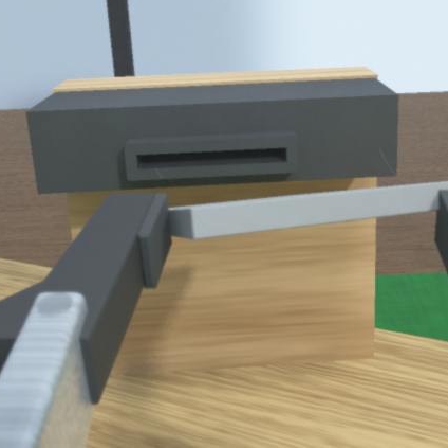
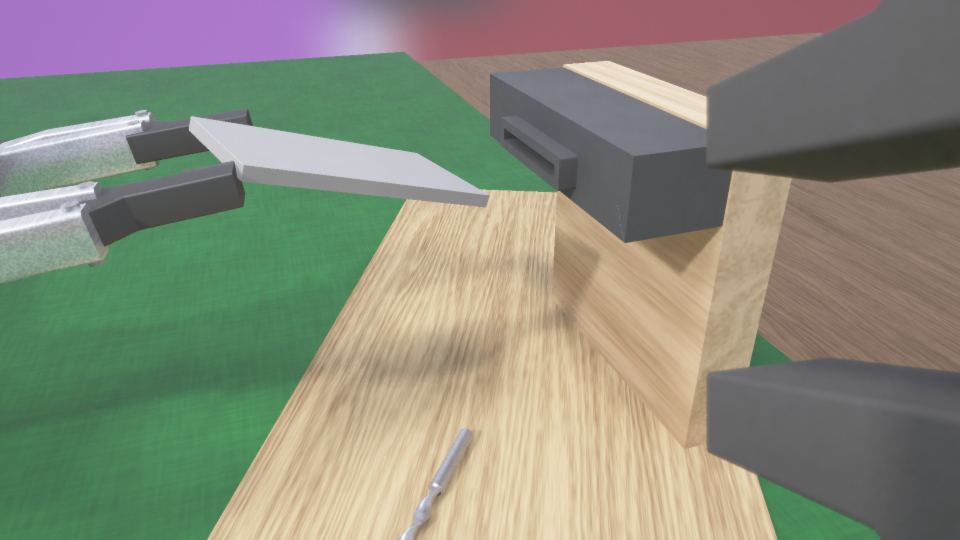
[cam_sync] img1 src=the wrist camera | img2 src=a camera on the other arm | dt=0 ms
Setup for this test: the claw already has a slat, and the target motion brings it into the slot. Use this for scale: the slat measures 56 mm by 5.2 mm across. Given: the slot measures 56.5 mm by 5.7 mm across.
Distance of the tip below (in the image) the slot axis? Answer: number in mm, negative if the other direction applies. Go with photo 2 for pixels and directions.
7.5

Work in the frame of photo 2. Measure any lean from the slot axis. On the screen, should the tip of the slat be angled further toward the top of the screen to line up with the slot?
Yes

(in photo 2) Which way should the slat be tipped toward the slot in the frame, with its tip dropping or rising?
rising

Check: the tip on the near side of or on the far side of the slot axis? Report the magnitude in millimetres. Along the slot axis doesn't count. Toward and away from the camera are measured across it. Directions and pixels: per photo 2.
Far side, 1.8 mm

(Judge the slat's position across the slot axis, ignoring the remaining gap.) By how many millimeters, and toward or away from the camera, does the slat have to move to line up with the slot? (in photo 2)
1.8 mm toward the camera.

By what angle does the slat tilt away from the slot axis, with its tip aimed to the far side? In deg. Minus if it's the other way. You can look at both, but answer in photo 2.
23

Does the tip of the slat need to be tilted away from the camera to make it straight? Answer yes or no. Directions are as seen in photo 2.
no
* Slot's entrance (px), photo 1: (212, 158)
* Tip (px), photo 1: (213, 211)
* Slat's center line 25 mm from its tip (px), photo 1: (233, 210)
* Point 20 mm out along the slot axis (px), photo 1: (210, 174)
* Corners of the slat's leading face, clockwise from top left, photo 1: (125, 212), (292, 195), (293, 210), (127, 229)
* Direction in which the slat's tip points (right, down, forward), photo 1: [-0.32, 0.07, 0.95]
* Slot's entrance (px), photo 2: (527, 151)
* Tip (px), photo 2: (449, 178)
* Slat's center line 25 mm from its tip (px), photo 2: (400, 171)
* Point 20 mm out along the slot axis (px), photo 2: (484, 156)
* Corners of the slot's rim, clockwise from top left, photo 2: (504, 127), (554, 165), (554, 178), (503, 139)
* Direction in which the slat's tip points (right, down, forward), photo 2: [0.76, 0.02, 0.65]
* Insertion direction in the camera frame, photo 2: [0.94, -0.16, 0.29]
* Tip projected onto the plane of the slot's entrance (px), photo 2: (527, 168)
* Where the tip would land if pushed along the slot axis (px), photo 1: (216, 177)
